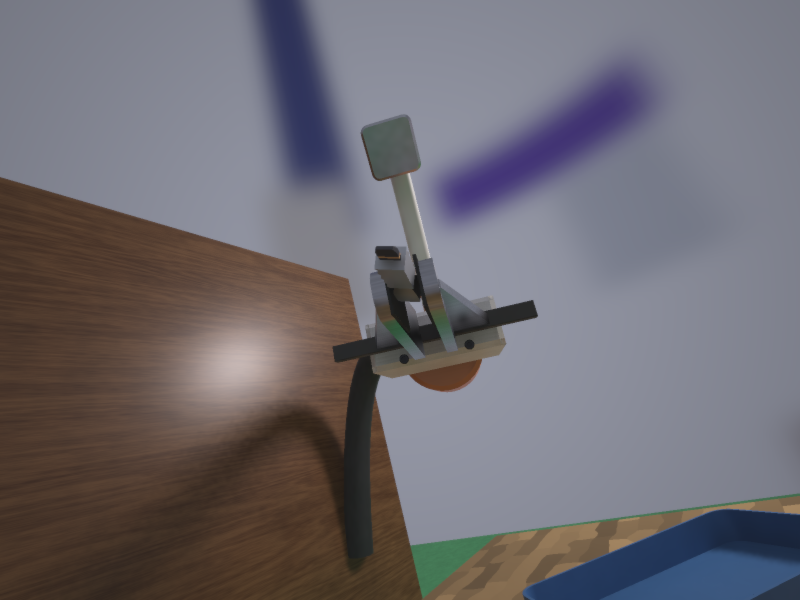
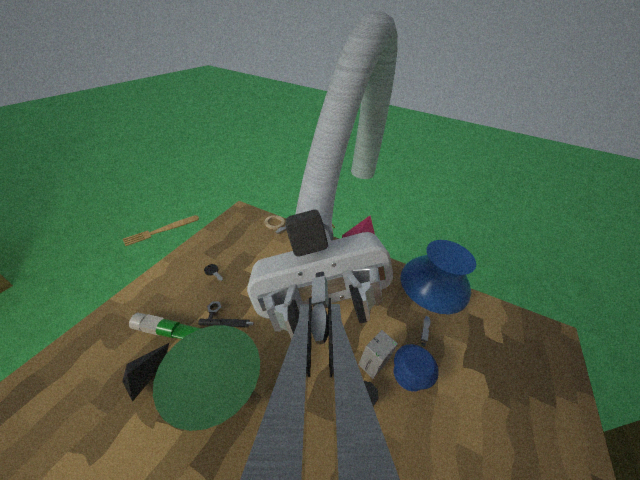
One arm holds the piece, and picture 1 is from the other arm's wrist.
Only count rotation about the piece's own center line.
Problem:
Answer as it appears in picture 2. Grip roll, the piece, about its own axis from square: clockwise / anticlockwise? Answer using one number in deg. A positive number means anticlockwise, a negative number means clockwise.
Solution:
+16.9

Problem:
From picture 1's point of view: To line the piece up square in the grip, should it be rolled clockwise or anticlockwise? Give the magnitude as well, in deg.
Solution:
16.9 degrees anticlockwise

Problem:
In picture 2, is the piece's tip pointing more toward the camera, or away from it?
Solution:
away

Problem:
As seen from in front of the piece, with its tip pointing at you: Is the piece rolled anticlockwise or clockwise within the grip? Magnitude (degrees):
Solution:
16.9 degrees clockwise

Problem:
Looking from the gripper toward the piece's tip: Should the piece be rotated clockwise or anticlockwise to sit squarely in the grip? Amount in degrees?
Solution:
16.9 degrees clockwise
